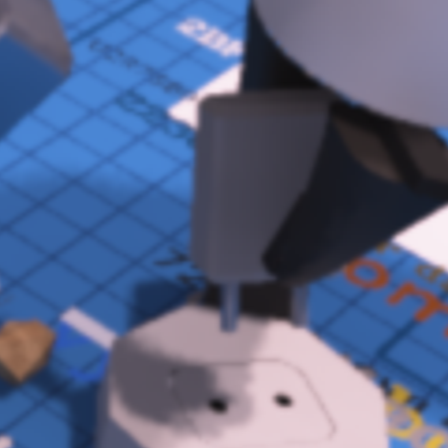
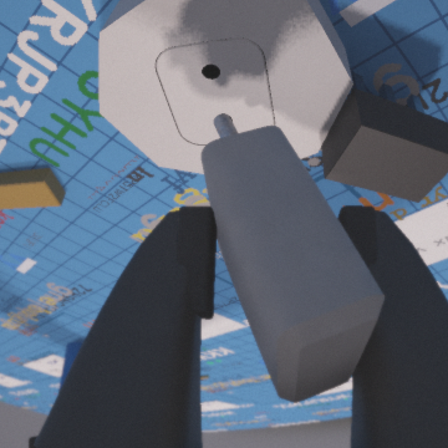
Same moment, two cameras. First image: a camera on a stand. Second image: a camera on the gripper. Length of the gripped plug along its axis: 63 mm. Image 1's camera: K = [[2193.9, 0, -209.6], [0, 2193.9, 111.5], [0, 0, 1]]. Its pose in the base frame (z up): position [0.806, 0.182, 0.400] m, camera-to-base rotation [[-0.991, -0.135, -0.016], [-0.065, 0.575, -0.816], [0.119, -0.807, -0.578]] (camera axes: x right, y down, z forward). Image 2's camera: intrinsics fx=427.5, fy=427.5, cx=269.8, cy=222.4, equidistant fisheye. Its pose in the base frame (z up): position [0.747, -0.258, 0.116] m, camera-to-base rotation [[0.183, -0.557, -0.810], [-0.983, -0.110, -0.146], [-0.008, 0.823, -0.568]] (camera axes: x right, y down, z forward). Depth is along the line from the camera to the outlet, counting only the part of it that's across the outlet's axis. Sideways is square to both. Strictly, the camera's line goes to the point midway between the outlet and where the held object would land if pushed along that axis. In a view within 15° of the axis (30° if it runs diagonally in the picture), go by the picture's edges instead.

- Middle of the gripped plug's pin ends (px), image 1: [263, 329]
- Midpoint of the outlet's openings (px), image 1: [250, 403]
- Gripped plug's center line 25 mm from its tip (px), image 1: [268, 237]
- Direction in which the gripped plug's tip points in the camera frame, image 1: [0.00, 0.97, 0.26]
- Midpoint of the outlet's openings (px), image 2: [217, 97]
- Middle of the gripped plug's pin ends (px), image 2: [224, 148]
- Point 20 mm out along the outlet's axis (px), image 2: [210, 143]
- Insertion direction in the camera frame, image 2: [0.01, -0.82, 0.57]
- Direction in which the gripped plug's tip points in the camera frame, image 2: [-0.36, -0.73, 0.59]
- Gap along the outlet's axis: 23 mm
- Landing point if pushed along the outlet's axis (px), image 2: [231, 94]
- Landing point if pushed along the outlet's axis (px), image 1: [242, 392]
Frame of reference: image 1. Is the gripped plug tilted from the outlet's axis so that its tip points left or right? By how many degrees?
Right, 13.4 degrees
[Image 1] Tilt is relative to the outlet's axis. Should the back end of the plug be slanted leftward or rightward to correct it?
It should be slanted rightward.
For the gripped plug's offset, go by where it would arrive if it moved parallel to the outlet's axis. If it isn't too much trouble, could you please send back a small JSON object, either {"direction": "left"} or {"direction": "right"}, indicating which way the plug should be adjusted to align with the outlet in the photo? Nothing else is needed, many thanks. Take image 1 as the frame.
{"direction": "right"}
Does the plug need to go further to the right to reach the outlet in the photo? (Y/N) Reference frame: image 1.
Y
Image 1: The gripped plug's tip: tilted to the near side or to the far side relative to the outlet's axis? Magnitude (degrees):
Near side, 17.3 degrees
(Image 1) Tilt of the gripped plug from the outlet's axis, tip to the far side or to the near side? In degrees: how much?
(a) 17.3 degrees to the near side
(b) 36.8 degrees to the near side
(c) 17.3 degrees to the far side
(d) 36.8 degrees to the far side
a
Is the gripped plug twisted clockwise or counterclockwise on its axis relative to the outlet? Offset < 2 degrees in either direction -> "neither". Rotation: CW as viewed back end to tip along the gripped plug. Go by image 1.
Clockwise
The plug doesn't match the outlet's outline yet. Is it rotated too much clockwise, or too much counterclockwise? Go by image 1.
It's rotated too much clockwise.
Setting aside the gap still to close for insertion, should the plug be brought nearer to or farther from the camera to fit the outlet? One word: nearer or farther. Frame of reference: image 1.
nearer
